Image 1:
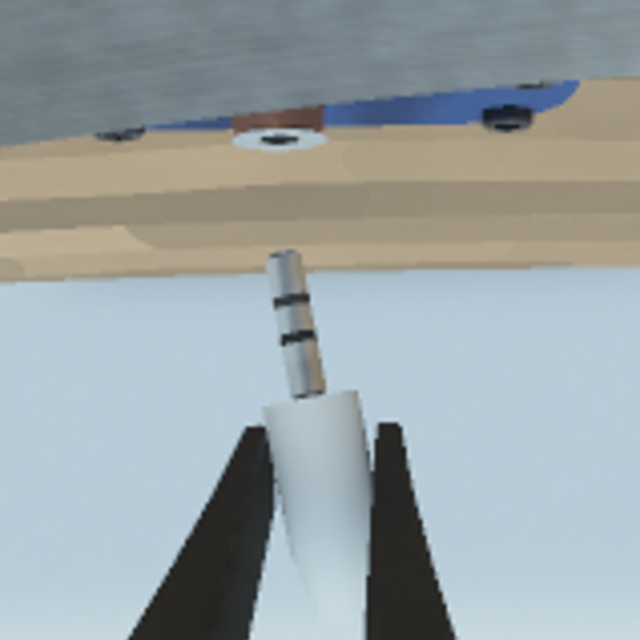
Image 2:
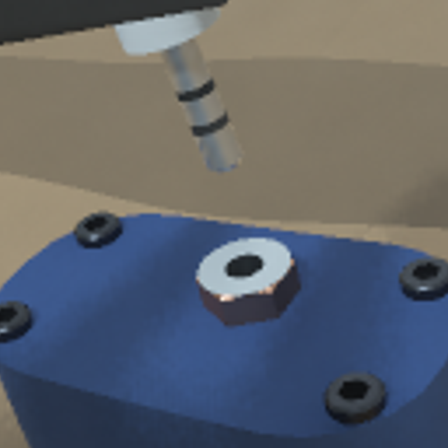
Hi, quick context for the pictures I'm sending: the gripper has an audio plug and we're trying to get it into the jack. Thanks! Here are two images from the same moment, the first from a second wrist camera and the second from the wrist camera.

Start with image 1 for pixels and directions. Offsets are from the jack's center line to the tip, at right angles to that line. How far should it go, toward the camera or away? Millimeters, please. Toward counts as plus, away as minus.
+1 mm
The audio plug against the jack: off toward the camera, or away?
away
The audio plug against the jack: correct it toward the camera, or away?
toward the camera
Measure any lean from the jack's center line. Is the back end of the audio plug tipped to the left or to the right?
right
